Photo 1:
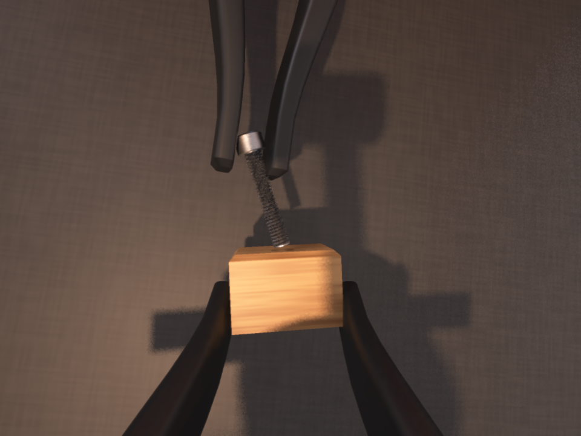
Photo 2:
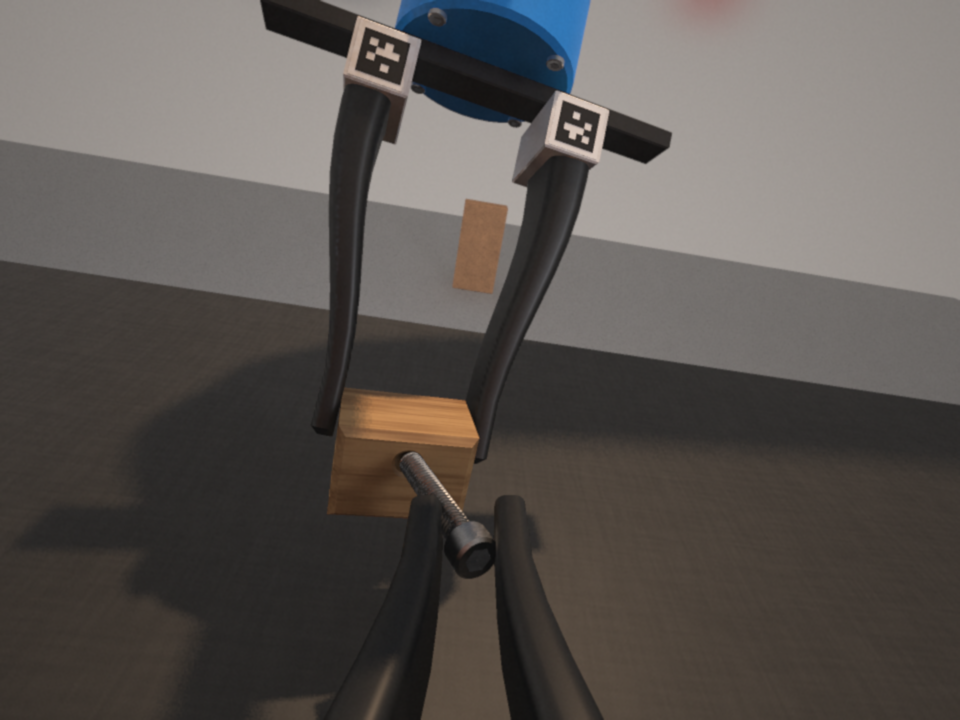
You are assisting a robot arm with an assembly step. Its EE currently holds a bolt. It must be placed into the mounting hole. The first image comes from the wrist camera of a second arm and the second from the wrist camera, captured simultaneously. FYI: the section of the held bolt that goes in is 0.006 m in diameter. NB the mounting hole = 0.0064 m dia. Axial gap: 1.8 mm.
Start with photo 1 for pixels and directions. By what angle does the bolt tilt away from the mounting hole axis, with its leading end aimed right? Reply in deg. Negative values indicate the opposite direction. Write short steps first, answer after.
Leading end at (282, 245)
30 mm back along its center line: (253, 156)
If it were straight, that would be at (278, 153)
The difference has a component of 24.4 px left
At about 3.09 px/mm, that's 24.4 / 3.09 = 7.9 mm
Its rear end leans asin(7.9 / 30) = 15° that way, so its leading end points right
Answer: 15
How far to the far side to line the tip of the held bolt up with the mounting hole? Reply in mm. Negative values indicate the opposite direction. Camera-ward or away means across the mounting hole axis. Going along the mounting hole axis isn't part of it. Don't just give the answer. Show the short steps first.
Photo 1: leading end at (282, 245), mounting hole at (282, 250)
Photo 2: leading end at (410, 462), mounting hole at (407, 464)
Let g be the gap along the axis, d the offset away from photo 1's camera, and s the offset to the right in photo 1
s ≈ -0.1 mm
In photo 1 it looks 1.6 mm out along the axis: 0.99 g + 0.11 d = 1.6
In photo 2 it looks -0.3 mm out along the axis: 0.53 g + 0.8 d - 0.27 s = -0.3
Solving: g = 1.8 mm, d = -1.6 mm
Answer: 1.6
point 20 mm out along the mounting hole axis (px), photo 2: (414, 514)
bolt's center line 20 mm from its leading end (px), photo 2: (442, 508)
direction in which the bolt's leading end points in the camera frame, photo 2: [-0.45, -0.33, 0.83]
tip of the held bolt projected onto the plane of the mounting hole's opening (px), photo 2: (409, 458)
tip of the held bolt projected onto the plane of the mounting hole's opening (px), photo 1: (282, 250)
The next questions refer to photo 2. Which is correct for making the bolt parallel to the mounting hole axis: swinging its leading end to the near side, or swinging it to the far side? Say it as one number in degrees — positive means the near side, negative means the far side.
-1
